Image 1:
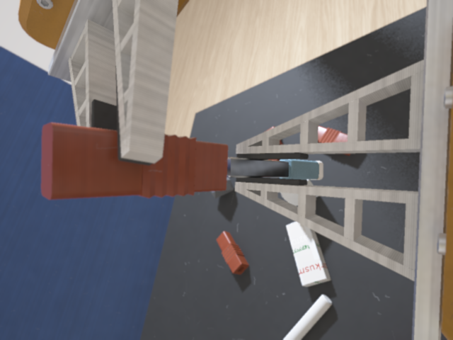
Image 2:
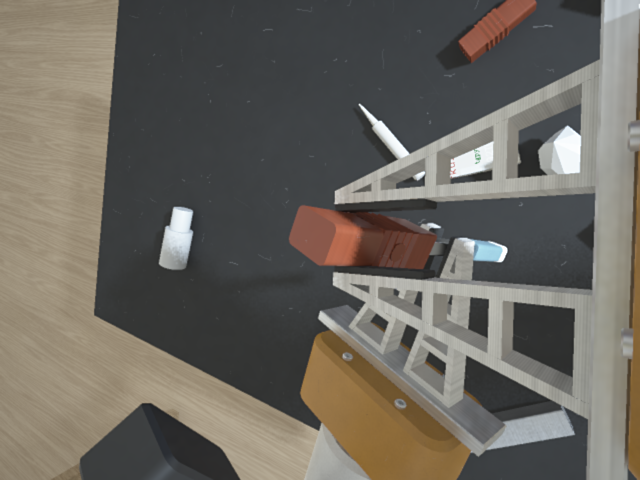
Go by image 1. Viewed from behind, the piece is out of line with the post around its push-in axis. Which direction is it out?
Clockwise
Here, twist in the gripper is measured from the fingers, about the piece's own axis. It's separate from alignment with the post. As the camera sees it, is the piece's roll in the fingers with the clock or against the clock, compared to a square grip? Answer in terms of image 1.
with the clock
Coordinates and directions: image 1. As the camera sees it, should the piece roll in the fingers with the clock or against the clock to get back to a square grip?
against the clock
